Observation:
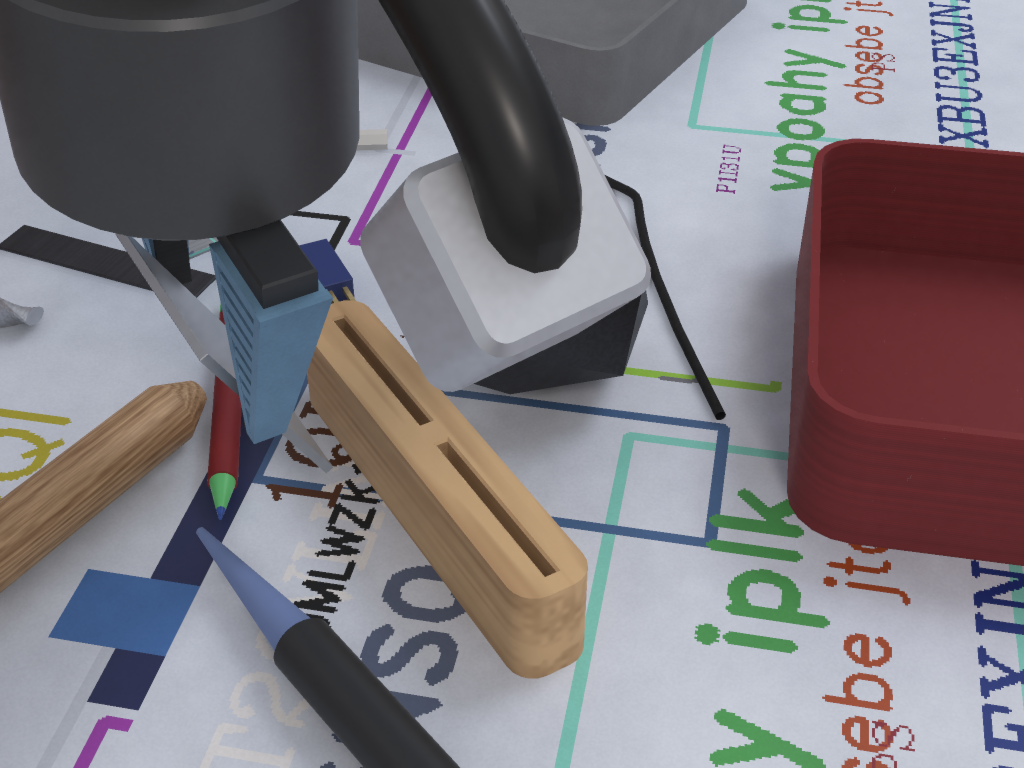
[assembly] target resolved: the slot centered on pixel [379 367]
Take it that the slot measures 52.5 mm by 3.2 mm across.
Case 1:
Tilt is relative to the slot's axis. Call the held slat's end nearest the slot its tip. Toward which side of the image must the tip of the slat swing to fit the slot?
Left
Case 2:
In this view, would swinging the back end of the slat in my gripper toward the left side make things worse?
Yes
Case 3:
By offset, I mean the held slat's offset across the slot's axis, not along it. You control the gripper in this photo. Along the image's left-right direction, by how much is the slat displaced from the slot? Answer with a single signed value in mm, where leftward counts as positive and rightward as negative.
+26 mm
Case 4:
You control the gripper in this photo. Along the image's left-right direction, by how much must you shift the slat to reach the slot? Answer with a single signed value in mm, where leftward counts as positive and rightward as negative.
-26 mm
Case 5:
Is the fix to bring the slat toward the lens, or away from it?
Away from the lens, 16 mm.
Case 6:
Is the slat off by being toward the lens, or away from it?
Toward the lens, 16 mm.
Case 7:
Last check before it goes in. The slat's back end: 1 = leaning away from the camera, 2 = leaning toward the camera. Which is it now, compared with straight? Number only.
2
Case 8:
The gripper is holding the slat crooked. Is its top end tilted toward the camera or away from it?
toward
